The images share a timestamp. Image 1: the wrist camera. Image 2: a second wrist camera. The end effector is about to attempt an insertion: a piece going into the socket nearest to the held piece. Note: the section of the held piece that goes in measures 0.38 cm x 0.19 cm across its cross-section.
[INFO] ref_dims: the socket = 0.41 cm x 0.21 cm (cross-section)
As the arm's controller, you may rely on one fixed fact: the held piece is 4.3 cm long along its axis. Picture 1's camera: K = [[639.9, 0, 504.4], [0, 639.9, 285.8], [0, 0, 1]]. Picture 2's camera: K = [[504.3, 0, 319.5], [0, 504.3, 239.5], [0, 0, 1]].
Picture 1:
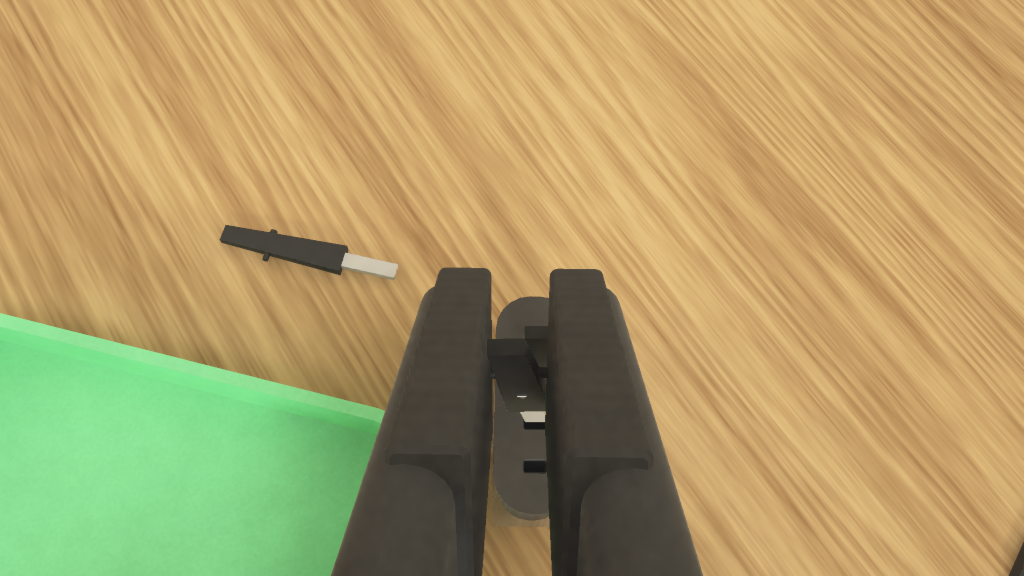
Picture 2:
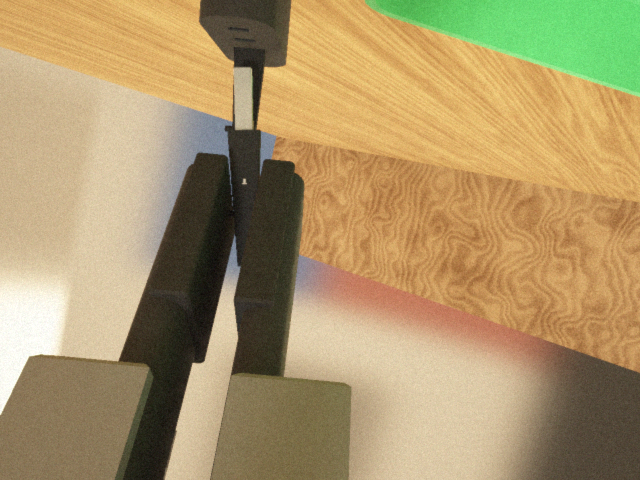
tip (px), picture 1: (535, 416)
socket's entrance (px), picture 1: (534, 422)
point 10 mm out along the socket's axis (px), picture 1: (536, 412)
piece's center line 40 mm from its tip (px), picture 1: (509, 355)
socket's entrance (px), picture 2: (245, 40)
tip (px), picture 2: (242, 68)
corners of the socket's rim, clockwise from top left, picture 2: (234, 38), (253, 39), (255, 42), (236, 40)
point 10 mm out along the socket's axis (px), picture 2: (241, 87)
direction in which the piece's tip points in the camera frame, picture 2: [-0.01, -0.99, -0.11]
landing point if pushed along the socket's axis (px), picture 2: (245, 40)
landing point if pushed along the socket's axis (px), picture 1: (535, 422)
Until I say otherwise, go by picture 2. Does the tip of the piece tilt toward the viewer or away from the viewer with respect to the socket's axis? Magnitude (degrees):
away, 1°
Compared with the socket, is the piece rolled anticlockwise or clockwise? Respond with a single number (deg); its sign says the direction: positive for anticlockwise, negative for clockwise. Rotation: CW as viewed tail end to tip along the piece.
0
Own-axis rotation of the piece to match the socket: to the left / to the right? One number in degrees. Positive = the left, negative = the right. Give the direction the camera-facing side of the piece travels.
0
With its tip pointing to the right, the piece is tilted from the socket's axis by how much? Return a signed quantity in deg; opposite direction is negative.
-6
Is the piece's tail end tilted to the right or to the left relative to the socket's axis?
right
